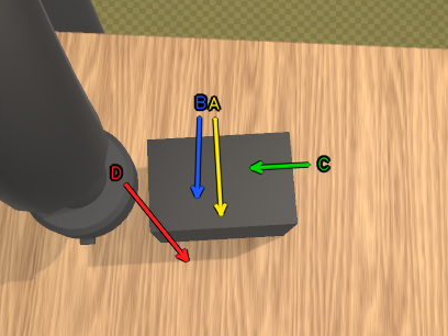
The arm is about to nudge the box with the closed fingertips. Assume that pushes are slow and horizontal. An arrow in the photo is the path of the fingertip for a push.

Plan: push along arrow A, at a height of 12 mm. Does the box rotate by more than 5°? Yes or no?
No

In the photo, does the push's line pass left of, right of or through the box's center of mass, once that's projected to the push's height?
Through it

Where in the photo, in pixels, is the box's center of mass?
(220, 191)

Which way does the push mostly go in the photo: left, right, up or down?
down
